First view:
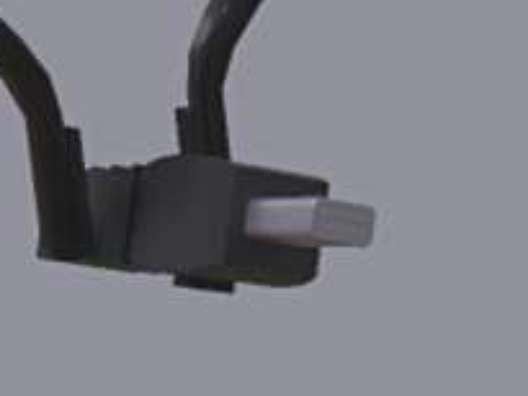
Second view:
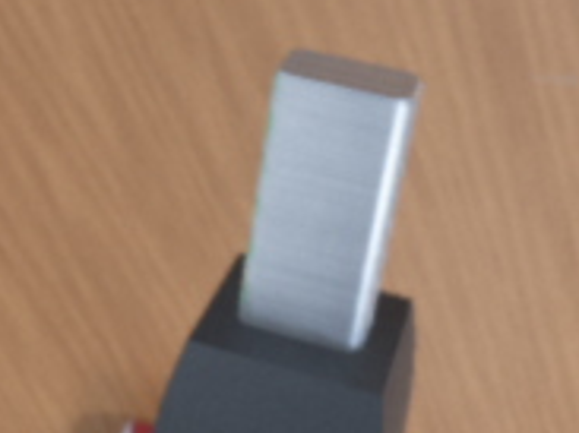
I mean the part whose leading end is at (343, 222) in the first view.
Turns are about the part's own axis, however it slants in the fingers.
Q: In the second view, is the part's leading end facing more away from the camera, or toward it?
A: toward
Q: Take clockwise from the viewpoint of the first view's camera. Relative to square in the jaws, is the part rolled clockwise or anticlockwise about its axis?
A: clockwise
